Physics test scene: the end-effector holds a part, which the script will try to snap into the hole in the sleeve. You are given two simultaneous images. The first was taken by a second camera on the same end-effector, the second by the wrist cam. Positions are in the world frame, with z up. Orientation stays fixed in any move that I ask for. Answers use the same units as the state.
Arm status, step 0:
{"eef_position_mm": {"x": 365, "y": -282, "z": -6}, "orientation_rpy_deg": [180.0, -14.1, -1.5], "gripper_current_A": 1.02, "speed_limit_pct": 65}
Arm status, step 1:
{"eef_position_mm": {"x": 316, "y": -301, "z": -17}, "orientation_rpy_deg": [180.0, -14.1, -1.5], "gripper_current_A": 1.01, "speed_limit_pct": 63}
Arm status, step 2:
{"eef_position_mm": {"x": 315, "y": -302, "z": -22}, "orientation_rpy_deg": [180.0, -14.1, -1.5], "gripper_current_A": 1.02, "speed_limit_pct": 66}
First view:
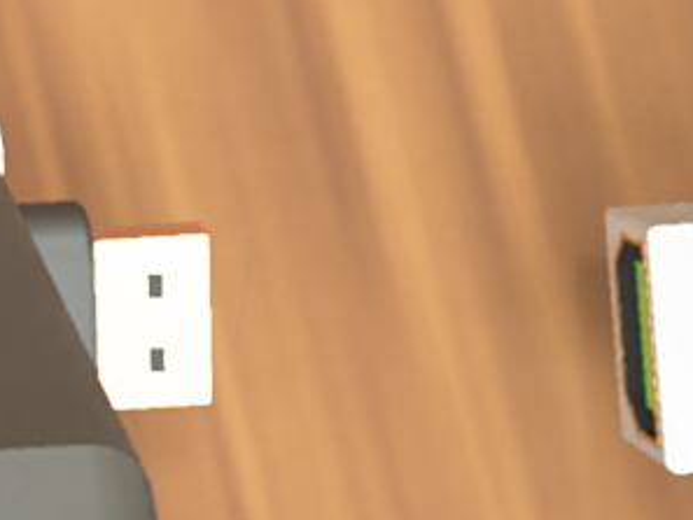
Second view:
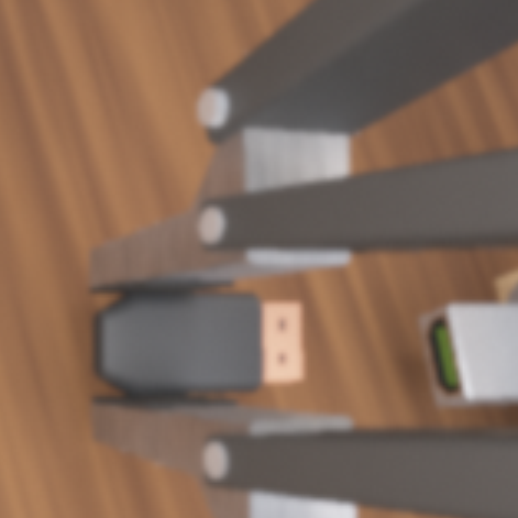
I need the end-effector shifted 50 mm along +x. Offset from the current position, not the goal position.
{"x": 50, "y": 0, "z": 0}
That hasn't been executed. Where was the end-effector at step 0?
{"x": 365, "y": -282, "z": -6}
